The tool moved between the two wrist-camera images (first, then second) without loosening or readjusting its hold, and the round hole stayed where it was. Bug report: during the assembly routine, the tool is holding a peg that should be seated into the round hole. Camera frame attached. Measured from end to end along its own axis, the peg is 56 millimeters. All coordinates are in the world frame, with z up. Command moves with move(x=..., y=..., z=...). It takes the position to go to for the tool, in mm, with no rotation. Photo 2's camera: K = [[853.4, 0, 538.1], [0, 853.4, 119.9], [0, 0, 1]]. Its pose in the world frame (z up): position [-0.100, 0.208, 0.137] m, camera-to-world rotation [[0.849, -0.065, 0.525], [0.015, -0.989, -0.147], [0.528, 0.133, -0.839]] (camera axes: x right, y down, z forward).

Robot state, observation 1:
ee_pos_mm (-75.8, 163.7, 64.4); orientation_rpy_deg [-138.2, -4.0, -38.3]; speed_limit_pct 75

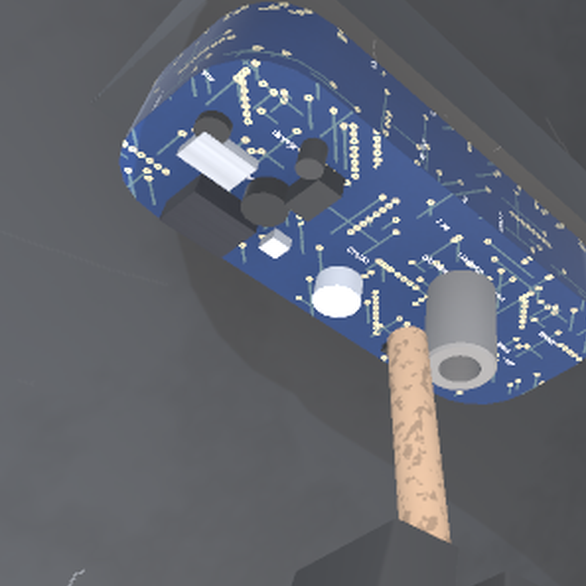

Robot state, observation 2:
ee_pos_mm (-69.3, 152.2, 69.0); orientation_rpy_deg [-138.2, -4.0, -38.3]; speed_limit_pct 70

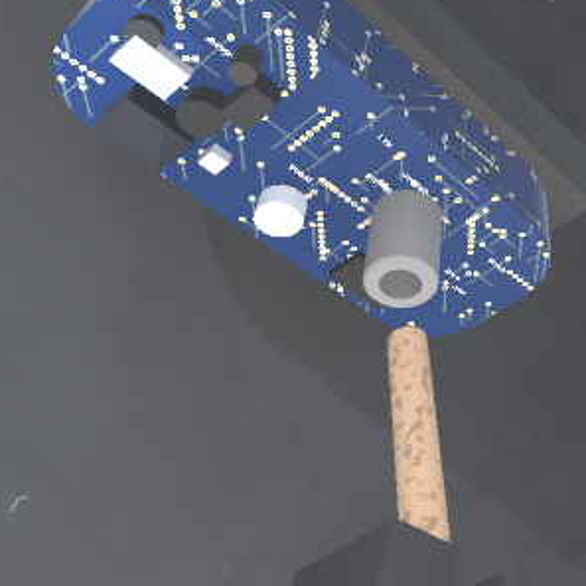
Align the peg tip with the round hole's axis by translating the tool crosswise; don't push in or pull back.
move(x=-70.5, y=151.3, z=67.8)
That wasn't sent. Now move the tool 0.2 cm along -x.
move(x=-71.3, y=152.2, z=69.0)
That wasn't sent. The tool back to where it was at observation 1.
move(x=-75.8, y=163.7, z=64.4)
